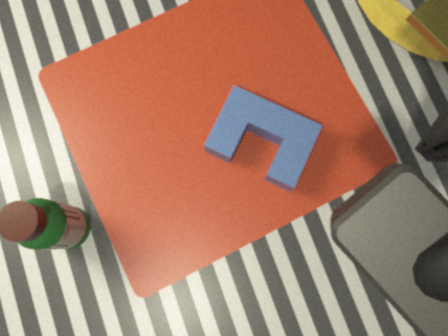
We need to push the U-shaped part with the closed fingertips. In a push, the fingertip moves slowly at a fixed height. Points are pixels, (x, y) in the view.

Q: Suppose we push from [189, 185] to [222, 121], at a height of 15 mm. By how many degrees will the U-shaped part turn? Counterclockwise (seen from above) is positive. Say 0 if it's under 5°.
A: -28
